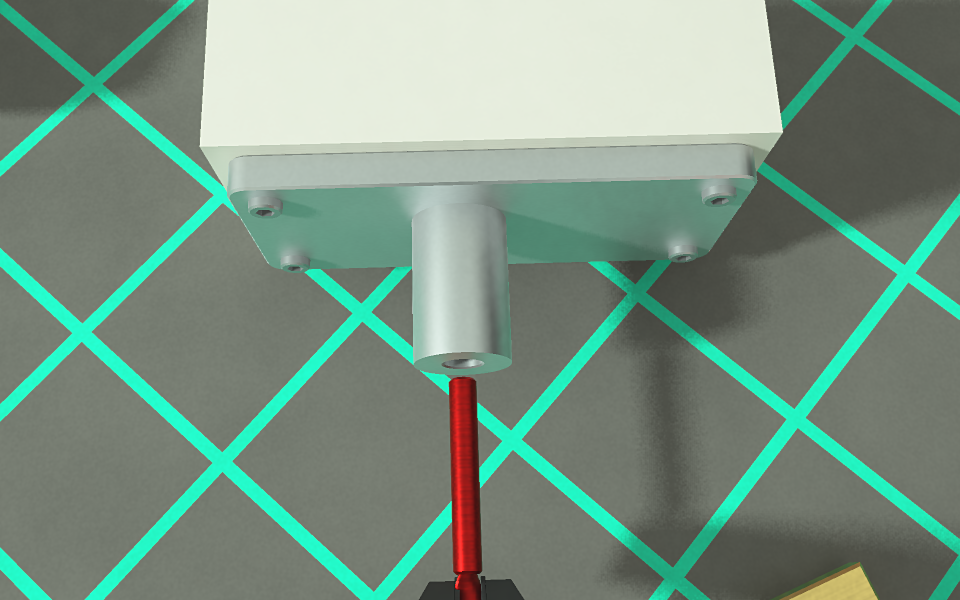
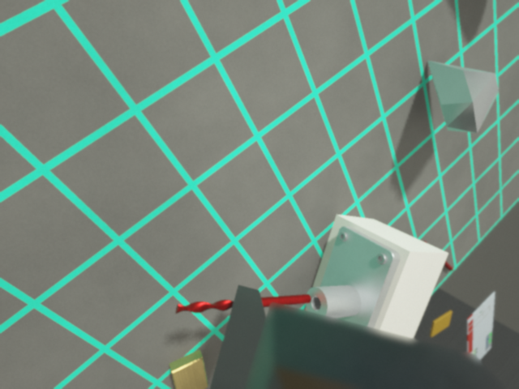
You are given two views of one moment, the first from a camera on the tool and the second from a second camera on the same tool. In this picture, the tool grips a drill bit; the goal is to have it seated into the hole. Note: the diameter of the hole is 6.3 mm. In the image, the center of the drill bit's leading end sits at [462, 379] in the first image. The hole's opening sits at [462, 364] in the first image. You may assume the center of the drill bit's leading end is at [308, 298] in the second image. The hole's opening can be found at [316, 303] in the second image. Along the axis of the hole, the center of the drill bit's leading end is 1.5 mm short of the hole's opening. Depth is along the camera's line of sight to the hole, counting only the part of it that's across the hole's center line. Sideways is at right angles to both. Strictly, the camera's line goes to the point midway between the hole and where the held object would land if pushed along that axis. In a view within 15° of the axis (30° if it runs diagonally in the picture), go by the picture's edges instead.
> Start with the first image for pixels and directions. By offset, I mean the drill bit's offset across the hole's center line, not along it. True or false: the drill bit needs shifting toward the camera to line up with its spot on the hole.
True
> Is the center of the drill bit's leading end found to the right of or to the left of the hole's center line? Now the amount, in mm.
0 mm
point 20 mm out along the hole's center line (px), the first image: [466, 491]
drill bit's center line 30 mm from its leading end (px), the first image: [467, 570]
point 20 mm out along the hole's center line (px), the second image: [284, 306]
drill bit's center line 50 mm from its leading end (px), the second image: [219, 305]
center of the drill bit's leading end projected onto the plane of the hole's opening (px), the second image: [311, 298]
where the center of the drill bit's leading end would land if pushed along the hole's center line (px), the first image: [462, 369]
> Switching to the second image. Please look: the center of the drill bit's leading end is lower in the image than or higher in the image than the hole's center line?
higher
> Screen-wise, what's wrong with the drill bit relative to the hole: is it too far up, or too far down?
It's too far up on the screen.
